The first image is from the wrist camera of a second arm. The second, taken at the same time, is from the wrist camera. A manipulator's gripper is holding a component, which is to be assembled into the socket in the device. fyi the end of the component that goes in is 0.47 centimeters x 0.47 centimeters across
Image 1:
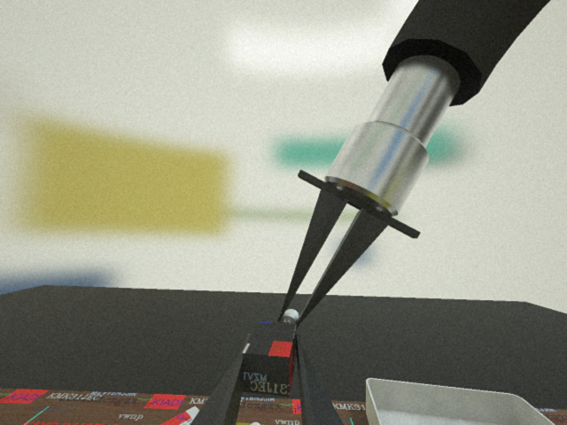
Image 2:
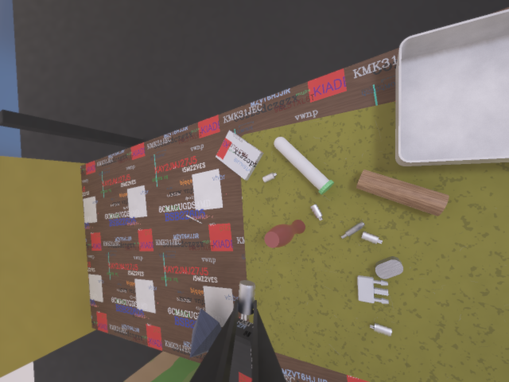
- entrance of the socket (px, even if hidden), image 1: (285, 332)
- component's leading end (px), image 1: (286, 324)
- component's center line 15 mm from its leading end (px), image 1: (289, 318)
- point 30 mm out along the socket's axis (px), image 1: (290, 315)
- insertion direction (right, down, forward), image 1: [-0.15, 0.00, -0.99]
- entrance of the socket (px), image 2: (247, 333)
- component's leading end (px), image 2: (245, 318)
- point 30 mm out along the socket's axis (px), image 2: (245, 296)
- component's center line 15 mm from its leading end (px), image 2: (246, 299)
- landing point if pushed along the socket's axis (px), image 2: (245, 333)
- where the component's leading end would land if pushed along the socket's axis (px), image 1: (283, 332)
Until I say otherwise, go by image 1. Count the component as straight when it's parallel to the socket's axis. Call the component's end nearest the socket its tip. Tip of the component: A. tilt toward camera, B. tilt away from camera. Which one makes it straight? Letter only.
B
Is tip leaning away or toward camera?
toward
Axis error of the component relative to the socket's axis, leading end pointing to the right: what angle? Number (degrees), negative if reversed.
-4.1
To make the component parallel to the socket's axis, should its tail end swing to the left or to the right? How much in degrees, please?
4.1° left
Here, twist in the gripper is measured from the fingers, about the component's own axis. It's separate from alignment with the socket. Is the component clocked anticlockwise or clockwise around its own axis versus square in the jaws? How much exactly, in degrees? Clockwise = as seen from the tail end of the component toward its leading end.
Unclear from this view: somewhere between 58.0° clockwise and 20.0° clockwise. A closer look or another angle would help.
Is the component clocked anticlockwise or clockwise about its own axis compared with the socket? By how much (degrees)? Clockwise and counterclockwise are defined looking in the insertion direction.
Unclear from this view: probably between 8.0° clockwise and 30.0° anticlockwise. I'd look again from closer, or from another side.
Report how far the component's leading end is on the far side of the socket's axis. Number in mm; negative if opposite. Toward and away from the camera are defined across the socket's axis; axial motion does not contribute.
0
